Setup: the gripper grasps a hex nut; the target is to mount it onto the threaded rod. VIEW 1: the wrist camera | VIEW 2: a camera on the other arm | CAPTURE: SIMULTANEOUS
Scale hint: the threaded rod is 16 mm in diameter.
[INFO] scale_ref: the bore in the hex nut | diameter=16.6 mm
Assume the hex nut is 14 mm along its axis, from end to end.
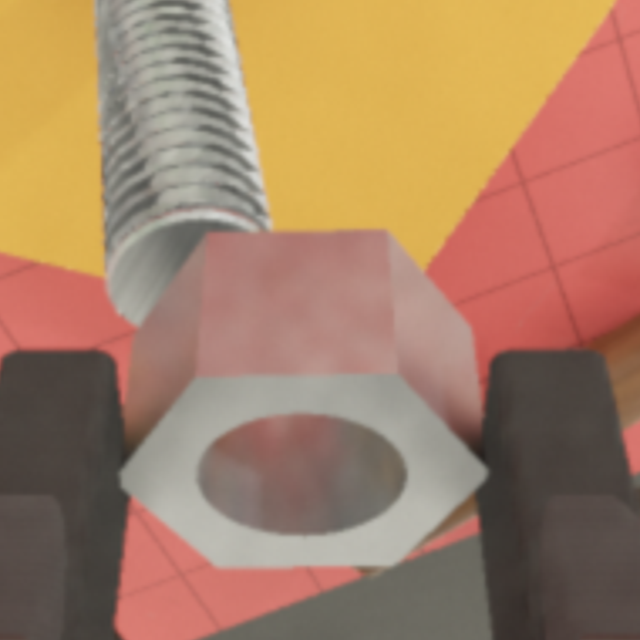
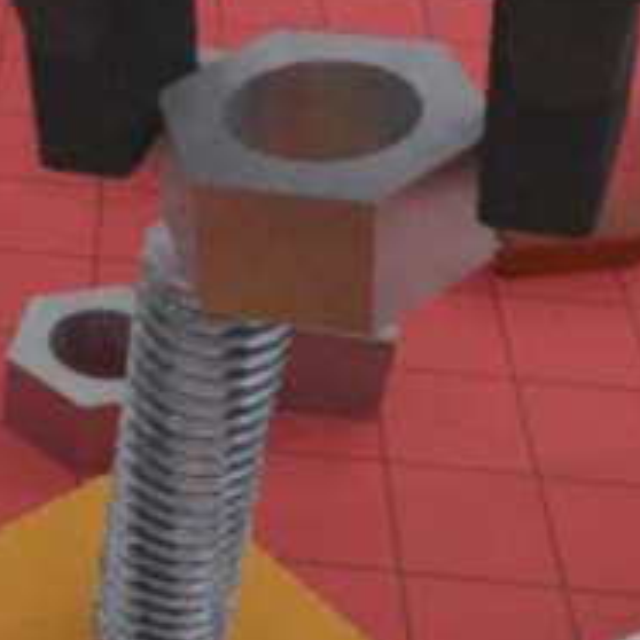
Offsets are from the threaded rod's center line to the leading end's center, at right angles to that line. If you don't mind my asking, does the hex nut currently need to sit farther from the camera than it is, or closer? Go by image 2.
farther
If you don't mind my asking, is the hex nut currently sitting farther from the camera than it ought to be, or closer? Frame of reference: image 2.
closer
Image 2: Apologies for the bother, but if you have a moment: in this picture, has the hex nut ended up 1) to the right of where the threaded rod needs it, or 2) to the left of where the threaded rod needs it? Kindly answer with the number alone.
1
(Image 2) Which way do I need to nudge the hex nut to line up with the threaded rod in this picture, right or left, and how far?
Left, 8.5 mm
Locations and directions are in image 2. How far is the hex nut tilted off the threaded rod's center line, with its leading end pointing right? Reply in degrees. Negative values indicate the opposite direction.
+10
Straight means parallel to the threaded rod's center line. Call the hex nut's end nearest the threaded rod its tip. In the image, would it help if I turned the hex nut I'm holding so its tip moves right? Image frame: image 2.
No
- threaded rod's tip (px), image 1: (192, 278)
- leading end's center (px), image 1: (301, 328)
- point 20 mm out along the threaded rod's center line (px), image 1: (215, 482)
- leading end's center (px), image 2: (321, 240)
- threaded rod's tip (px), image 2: (225, 246)
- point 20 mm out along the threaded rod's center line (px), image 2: (257, 57)
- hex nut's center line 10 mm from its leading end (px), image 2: (321, 145)
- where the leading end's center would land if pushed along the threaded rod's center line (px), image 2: (311, 286)
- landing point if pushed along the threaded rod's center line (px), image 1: (292, 283)
